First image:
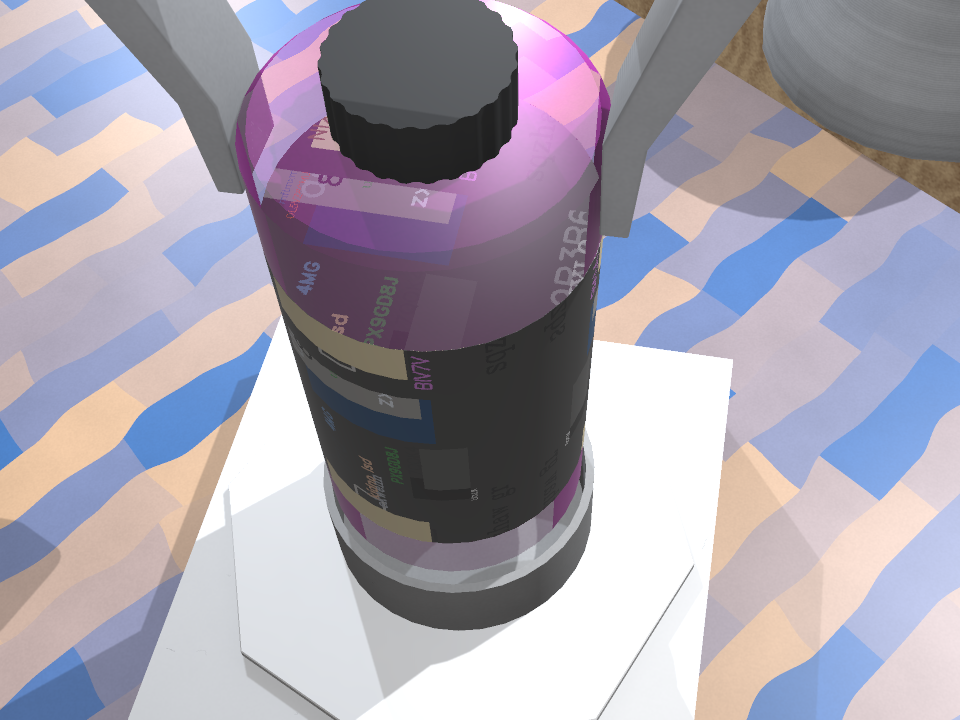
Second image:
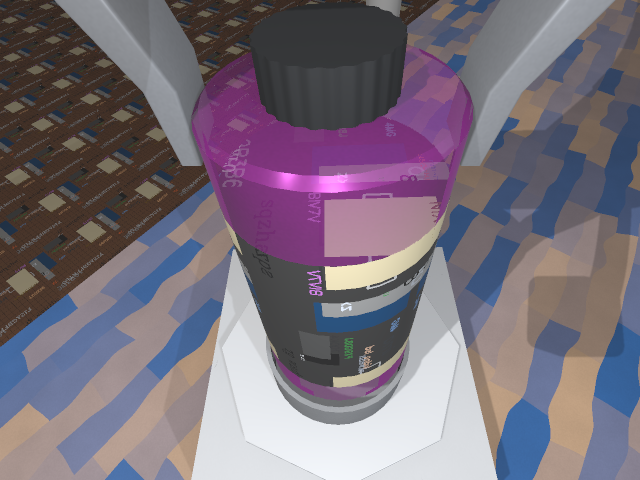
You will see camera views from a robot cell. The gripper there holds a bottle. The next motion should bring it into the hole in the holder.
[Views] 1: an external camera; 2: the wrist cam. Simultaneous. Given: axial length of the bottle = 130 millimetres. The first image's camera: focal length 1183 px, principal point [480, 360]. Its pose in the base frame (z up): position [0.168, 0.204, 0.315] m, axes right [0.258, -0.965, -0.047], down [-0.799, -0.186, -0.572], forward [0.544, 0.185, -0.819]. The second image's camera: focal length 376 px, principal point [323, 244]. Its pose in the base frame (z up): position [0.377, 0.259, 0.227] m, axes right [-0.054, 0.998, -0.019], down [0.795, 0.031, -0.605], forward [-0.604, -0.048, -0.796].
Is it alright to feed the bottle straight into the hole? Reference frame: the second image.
Yes. It's lined up and straight, so guide it straight in.
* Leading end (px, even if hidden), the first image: [456, 457]
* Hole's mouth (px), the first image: [458, 466]
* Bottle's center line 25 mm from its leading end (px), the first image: [451, 405]
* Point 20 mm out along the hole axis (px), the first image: [453, 423]
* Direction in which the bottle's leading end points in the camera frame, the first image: [0.03, 0.54, 0.84]
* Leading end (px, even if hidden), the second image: [338, 332]
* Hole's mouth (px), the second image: [337, 336]
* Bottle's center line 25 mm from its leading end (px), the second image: [337, 305]
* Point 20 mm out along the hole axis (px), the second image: [337, 317]
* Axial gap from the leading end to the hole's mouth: 4.2 mm
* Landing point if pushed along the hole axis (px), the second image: [338, 336]
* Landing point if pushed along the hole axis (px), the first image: [457, 465]
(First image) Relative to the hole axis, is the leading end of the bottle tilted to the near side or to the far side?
Far side
